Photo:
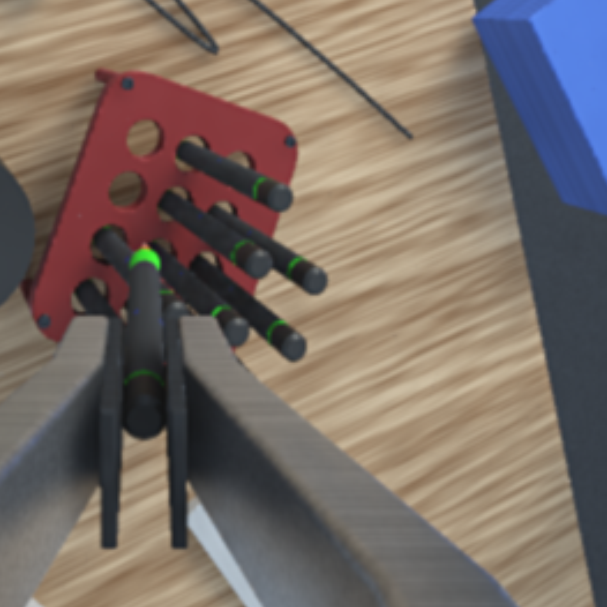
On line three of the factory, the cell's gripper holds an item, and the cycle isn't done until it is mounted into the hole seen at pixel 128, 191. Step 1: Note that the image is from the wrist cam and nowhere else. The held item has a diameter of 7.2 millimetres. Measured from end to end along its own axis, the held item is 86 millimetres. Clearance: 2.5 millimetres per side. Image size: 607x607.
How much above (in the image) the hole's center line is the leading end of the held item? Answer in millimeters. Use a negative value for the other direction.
-7.1

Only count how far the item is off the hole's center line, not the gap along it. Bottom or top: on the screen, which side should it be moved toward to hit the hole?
top

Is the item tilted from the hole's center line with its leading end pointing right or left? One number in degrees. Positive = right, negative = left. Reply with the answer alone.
19.0

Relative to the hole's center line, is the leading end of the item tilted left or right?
Right
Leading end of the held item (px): [144, 245]
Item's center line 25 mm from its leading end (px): [144, 278]
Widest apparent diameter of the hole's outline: 40 px
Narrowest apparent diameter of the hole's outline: 36 px
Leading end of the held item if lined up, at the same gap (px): [160, 217]
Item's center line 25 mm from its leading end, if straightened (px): [179, 277]
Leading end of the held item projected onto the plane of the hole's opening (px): [114, 216]
